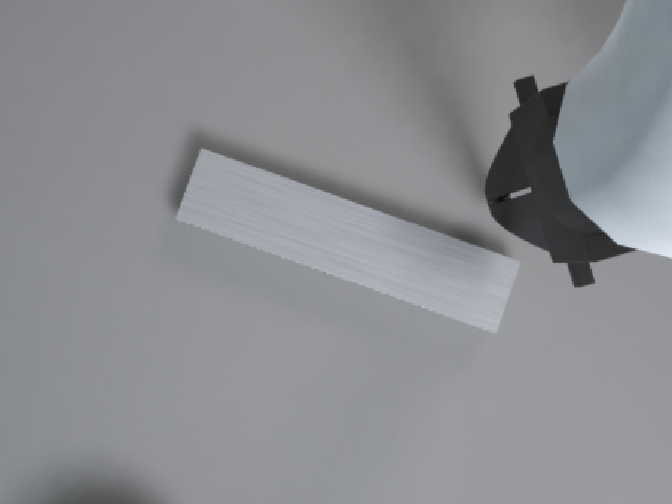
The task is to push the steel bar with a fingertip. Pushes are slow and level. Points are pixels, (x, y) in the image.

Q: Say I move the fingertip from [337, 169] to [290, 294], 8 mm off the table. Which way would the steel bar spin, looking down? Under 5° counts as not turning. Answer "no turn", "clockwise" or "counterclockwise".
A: counterclockwise
